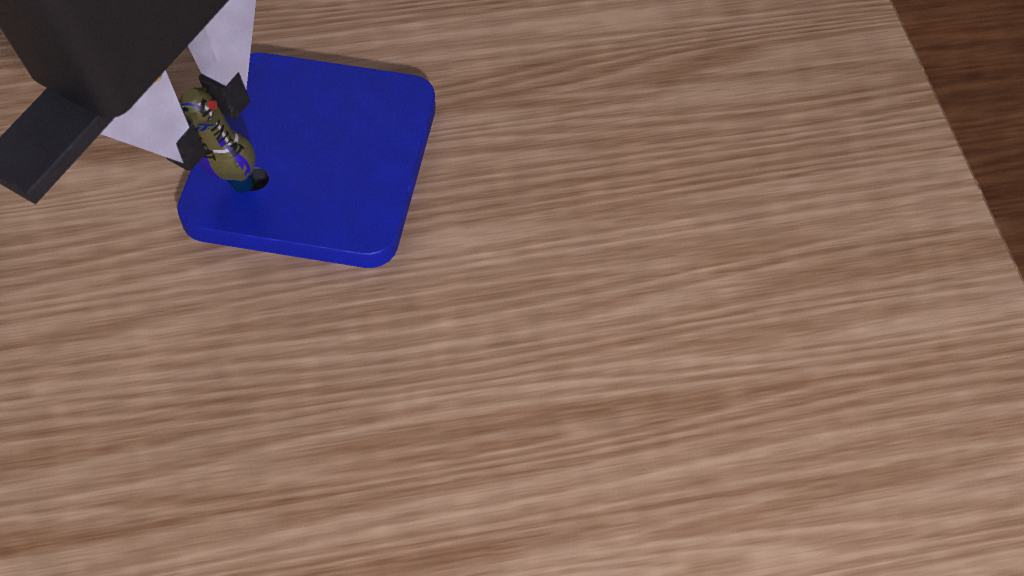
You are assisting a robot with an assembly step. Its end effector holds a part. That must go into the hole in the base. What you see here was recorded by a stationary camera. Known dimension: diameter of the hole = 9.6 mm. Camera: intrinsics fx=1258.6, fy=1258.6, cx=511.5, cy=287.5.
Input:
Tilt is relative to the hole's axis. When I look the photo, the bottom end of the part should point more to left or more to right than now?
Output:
left
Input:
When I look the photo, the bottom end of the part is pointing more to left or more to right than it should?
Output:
right
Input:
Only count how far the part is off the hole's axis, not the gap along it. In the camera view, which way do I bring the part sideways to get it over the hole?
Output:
To the right
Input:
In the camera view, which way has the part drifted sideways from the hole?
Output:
To the left
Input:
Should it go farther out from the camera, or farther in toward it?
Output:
Farther out from the camera, 1 mm.
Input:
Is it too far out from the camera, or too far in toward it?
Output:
Too far in toward the camera, 1 mm.
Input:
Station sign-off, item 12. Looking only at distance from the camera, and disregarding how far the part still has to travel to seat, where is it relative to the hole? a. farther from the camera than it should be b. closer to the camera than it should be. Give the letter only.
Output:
b
